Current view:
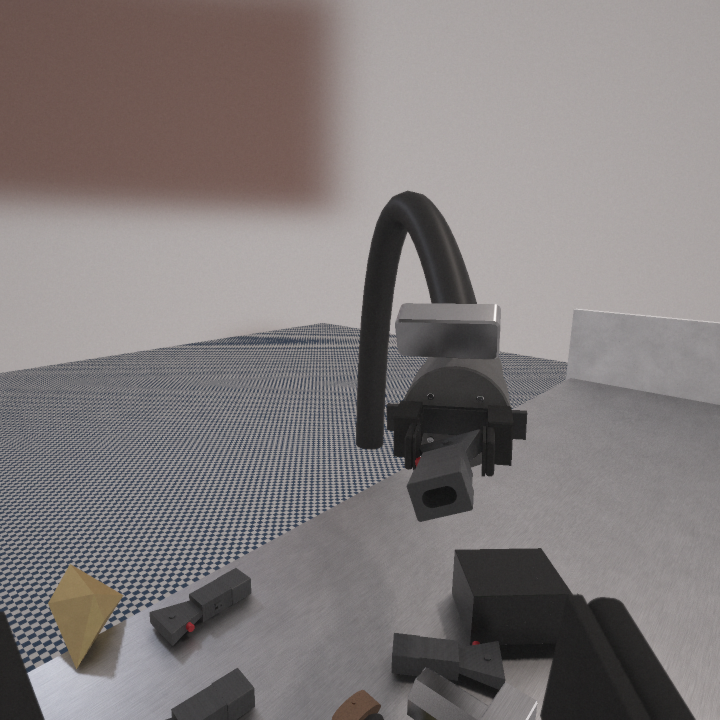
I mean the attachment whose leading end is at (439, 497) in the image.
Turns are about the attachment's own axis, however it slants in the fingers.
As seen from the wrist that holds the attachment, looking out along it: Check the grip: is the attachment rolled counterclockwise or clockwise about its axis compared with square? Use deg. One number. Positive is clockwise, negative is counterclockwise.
19
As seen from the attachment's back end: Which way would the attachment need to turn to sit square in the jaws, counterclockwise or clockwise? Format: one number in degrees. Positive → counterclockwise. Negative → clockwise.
19
